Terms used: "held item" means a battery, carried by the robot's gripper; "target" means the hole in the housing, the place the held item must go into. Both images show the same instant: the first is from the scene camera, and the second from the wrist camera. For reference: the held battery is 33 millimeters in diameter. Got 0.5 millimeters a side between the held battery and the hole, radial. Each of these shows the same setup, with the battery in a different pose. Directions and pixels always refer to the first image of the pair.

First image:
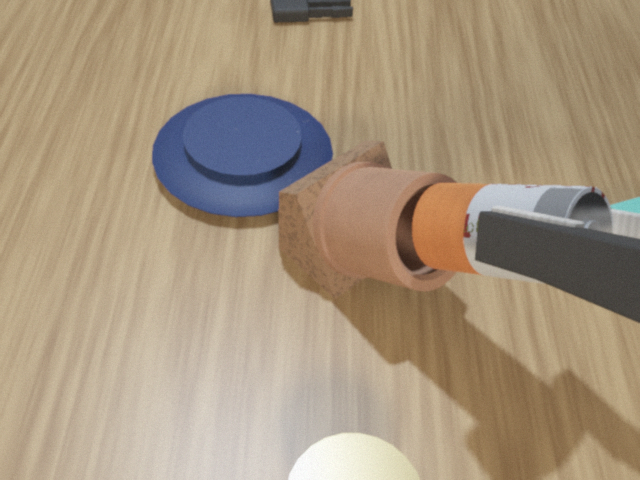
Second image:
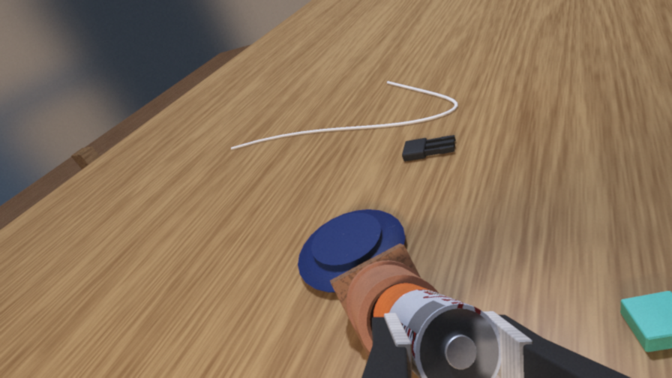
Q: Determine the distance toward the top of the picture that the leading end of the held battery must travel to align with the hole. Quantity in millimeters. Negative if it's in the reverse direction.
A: -3
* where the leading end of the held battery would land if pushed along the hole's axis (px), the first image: [431, 224]
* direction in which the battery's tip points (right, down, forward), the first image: [-0.66, -0.08, 0.75]

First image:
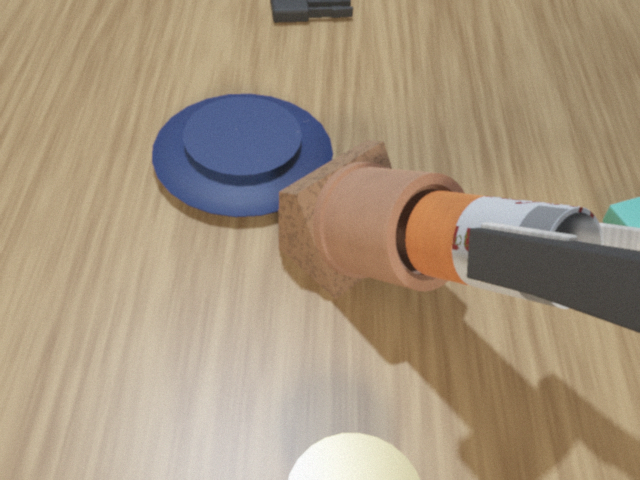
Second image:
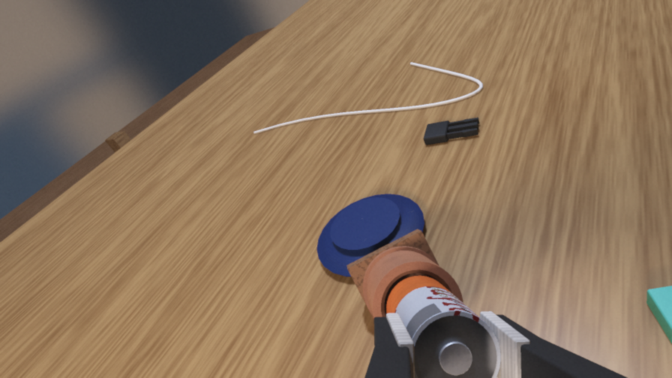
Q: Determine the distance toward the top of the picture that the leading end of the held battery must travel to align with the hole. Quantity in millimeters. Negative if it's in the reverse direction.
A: 0
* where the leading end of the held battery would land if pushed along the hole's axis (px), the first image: [431, 232]
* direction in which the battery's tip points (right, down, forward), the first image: [-0.59, -0.14, 0.79]

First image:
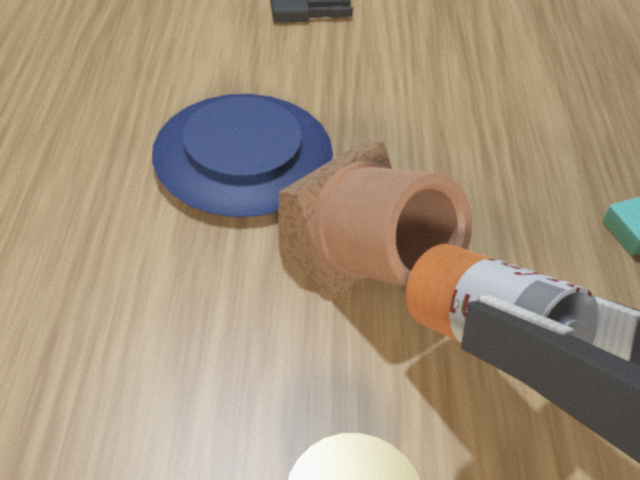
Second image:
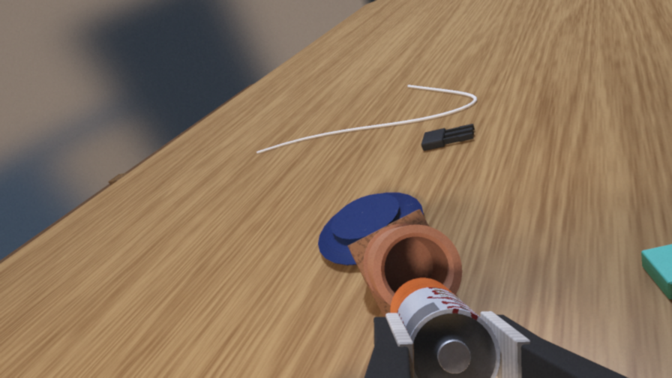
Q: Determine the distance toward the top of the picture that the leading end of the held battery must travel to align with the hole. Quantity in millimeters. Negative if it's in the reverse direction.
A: +19
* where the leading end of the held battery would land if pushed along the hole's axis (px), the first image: [430, 283]
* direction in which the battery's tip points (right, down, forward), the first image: [-0.56, -0.22, 0.80]
